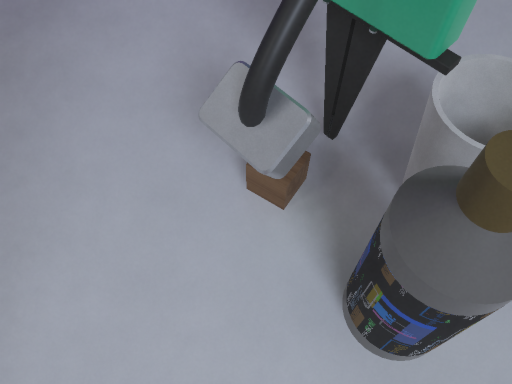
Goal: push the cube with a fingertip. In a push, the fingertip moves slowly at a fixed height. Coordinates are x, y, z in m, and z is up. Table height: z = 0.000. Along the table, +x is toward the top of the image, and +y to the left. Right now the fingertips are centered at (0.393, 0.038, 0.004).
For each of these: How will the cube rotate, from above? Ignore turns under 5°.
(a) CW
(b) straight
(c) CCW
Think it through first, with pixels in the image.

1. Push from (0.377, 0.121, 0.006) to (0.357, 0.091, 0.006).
Center of mass: (277, 171)
Path: (223, 149) to (263, 171)
The line of the push goes through the center of mass.
That leaves almost no lever to turn it.
Answer: b
